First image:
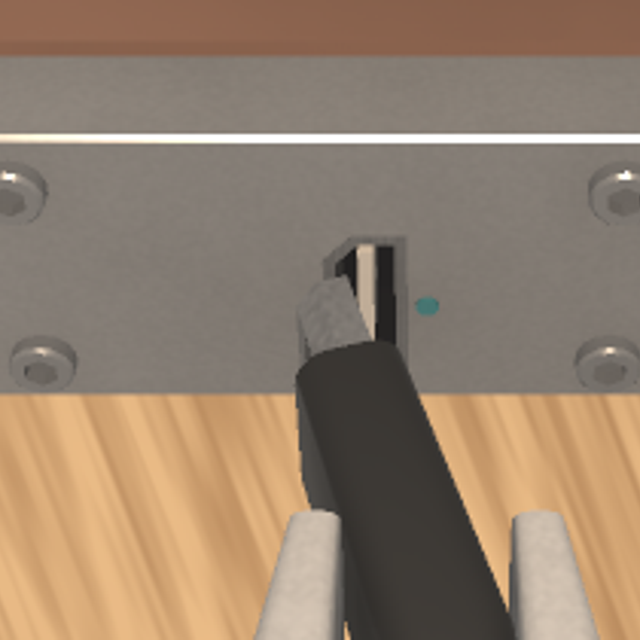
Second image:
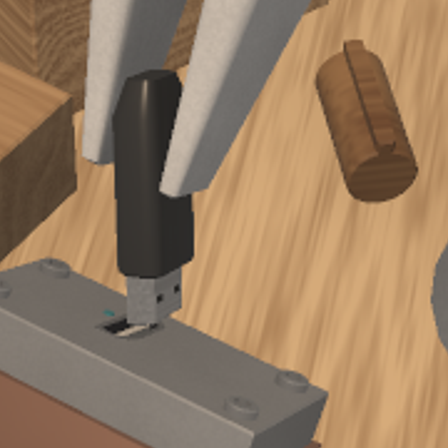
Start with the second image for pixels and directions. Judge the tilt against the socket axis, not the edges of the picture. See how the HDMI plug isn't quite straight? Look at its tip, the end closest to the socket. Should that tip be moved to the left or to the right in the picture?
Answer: Left
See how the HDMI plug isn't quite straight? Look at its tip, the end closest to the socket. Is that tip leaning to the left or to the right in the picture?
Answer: Right
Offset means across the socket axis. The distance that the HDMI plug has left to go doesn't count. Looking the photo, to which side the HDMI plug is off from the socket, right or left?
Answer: Right
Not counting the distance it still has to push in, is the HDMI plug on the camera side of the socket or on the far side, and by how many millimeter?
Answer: On the camera side, 0.8 mm.
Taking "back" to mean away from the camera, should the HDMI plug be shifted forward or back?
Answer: back
